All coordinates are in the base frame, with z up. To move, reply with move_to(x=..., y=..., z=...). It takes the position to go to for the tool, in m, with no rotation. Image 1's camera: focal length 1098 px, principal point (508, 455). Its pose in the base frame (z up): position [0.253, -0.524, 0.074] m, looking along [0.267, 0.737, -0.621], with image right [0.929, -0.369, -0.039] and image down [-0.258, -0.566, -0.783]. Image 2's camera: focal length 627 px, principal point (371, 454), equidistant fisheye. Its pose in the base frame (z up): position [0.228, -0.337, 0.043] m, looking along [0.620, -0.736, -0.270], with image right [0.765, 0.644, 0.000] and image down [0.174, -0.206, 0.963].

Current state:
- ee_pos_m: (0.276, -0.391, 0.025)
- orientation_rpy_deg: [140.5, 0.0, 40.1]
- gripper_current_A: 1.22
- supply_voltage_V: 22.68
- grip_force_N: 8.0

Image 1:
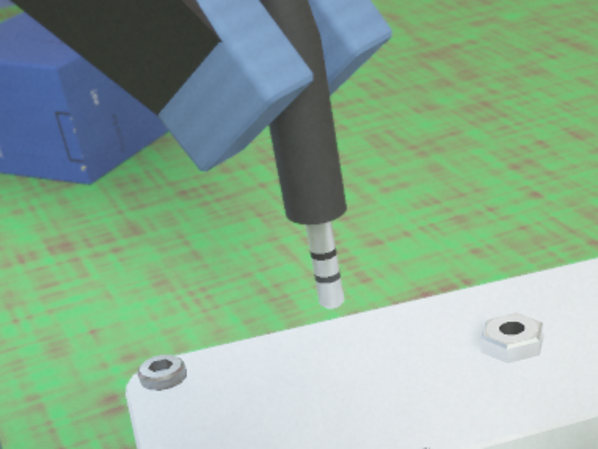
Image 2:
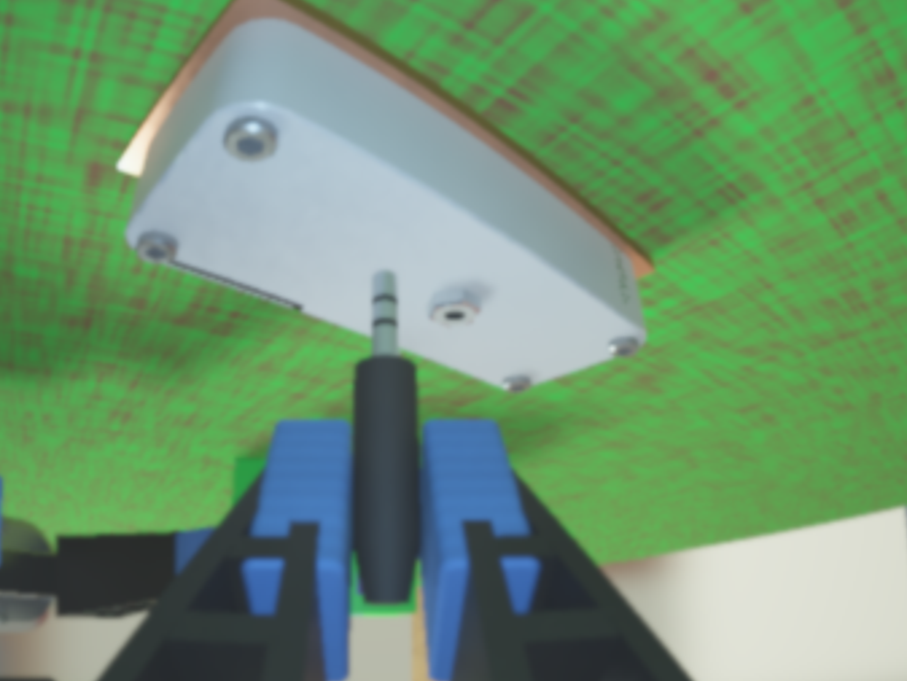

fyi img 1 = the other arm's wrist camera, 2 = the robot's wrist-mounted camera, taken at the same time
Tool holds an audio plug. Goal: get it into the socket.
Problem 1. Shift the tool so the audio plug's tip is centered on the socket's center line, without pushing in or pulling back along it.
move_to(x=0.299, y=-0.399, z=0.025)
